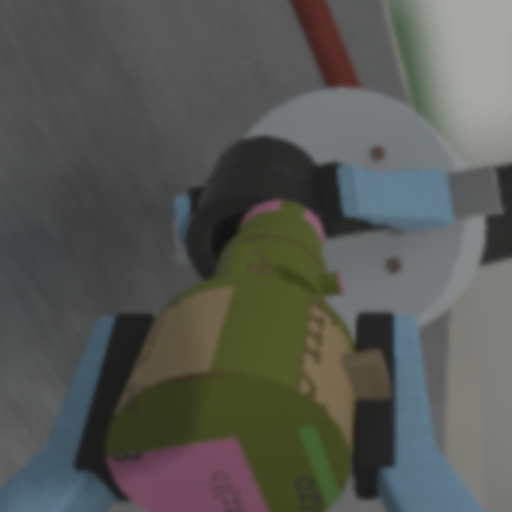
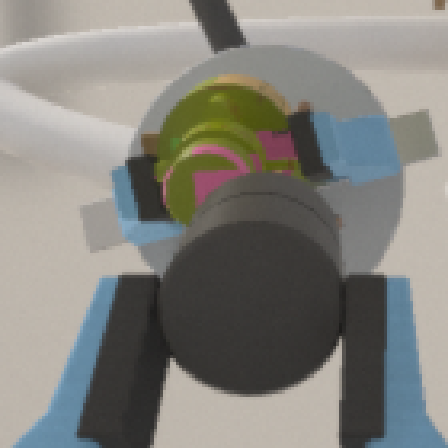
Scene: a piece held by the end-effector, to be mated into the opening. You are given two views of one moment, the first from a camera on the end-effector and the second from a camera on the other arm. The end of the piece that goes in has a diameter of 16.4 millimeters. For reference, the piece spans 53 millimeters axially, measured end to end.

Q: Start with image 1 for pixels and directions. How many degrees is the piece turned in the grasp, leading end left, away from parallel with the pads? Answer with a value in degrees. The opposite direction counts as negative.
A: 0.0

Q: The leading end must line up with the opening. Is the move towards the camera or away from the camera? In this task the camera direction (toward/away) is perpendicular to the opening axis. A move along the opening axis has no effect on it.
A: Away

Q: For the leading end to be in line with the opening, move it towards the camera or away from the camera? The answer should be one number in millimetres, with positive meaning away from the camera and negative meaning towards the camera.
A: 12.0

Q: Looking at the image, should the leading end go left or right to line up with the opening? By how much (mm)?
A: Left, 5.7 mm
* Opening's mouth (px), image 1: (249, 248)
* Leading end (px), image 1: (282, 234)
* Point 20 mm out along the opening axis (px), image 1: (231, 308)
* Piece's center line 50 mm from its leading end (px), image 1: (234, 440)
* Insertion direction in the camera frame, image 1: [-0.02, -0.48, 0.88]
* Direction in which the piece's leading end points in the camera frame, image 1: [-0.02, -0.48, 0.88]
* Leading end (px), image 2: (207, 192)
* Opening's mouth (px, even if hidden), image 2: (264, 245)
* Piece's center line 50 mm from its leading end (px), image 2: (234, 137)
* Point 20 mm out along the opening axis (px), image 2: (270, 211)
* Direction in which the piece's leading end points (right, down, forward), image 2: [0.10, 0.19, -0.98]
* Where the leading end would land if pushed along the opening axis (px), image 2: (199, 207)
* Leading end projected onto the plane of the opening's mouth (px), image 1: (288, 208)
